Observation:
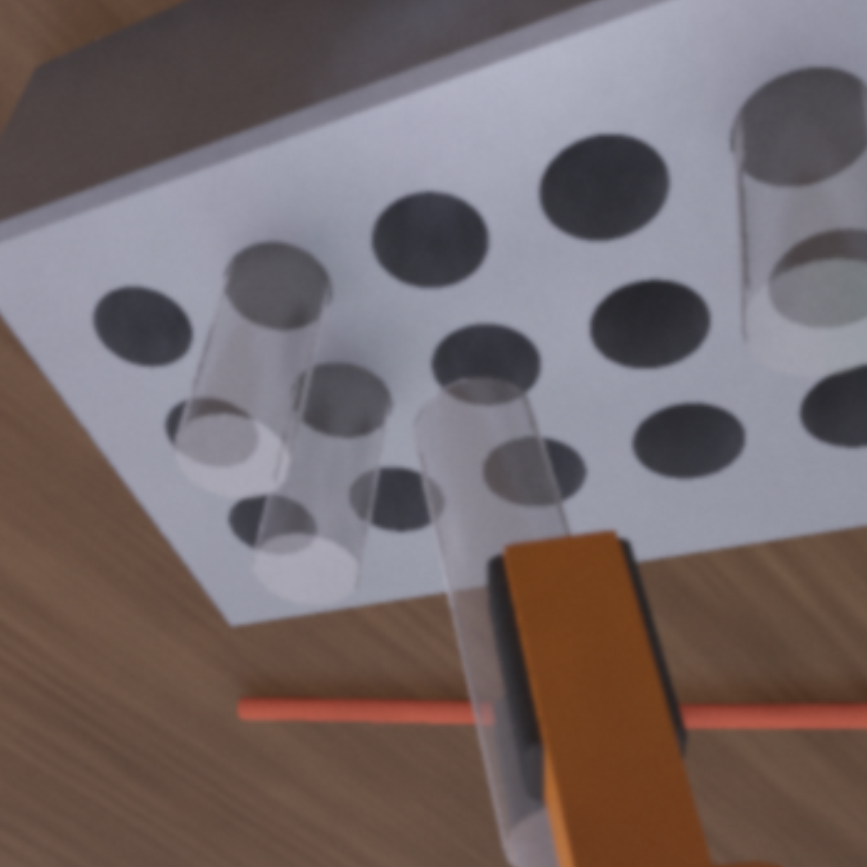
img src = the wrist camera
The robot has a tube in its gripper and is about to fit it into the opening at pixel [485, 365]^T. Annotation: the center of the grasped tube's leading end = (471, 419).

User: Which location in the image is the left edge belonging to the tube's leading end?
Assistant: (418, 423)

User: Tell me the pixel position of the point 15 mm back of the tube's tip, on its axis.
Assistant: (497, 515)

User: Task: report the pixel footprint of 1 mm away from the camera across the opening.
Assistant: 6.1

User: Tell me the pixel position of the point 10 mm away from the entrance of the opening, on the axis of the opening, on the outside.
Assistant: (479, 421)

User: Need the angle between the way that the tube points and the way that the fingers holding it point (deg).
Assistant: 2.4°

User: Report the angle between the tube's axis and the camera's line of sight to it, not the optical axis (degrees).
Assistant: 42.6°

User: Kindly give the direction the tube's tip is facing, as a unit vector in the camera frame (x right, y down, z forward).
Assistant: [-0.02, -0.76, 0.65]

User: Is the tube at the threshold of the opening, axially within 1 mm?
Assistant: no

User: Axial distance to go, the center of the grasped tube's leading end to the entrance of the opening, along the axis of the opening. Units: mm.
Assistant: 20.9 mm

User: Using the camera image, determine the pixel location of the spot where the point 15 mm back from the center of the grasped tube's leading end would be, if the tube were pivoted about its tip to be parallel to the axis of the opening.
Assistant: (459, 520)

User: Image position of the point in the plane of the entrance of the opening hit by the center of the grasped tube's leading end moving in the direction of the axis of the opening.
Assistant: (486, 297)

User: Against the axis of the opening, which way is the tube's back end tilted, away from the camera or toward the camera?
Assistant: toward

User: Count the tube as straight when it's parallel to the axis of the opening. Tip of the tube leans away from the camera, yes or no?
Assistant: Yes

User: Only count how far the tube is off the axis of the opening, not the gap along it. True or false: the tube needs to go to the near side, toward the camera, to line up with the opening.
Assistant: False

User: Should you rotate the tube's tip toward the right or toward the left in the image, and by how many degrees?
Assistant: Toward the right, 14.4°

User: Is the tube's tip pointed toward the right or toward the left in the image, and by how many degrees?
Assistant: Toward the left, 14.4°
